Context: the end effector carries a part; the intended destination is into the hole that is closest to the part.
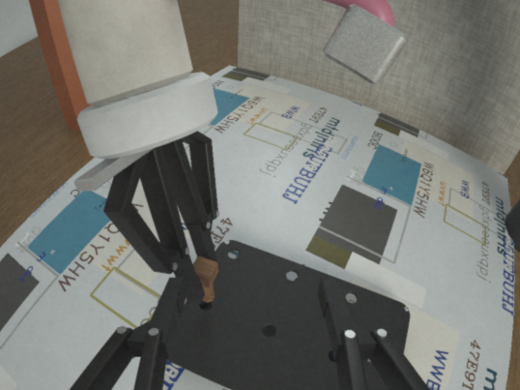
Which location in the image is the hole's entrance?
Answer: (205, 304)

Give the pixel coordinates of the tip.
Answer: (207, 296)

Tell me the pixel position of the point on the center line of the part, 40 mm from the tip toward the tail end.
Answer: (203, 269)

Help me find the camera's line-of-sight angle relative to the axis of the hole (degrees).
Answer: 26 degrees

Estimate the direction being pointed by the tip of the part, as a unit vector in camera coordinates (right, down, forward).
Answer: [-0.04, 0.55, 0.83]

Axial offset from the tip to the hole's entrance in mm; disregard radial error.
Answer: 11 mm

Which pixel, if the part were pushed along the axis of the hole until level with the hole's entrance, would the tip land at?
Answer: (208, 302)

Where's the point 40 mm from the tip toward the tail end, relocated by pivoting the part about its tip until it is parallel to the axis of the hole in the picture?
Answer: (203, 270)

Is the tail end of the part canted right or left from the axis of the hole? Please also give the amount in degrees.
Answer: 0 degrees

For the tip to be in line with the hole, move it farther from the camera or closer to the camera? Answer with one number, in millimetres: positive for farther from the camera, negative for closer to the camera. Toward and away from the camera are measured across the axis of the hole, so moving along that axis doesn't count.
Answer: -1

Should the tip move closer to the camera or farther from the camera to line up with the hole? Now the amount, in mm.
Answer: closer, 1 mm
